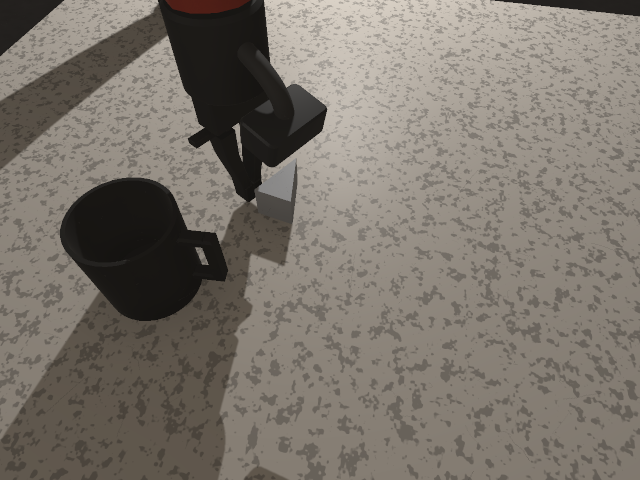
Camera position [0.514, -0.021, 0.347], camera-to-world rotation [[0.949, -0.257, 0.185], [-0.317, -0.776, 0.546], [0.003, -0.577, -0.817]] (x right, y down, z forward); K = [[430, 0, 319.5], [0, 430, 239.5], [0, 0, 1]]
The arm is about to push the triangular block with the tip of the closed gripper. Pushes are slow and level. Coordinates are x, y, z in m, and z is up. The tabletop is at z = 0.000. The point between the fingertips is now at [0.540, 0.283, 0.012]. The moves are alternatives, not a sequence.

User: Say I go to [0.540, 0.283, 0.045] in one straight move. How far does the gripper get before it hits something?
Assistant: All the way

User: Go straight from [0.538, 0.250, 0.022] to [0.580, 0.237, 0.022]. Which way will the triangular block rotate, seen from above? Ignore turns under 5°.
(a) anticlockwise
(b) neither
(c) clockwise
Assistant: a

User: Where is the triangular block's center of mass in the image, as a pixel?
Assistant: [281, 194]

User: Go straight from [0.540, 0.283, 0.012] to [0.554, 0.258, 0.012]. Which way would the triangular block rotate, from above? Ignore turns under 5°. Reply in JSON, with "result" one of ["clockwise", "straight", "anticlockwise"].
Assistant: {"result": "anticlockwise"}

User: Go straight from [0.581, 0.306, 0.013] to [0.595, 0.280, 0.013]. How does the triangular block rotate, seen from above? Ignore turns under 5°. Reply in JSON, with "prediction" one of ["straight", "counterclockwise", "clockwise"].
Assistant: {"prediction": "clockwise"}

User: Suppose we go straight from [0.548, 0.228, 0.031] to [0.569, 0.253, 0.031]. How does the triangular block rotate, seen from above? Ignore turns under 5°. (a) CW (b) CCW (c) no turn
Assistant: b

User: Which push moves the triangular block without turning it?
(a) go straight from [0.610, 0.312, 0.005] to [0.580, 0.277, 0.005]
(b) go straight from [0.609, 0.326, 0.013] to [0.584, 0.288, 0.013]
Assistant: (a)

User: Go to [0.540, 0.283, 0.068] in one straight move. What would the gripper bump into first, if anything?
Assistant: Nothing

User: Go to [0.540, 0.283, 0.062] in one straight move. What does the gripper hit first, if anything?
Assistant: Nothing
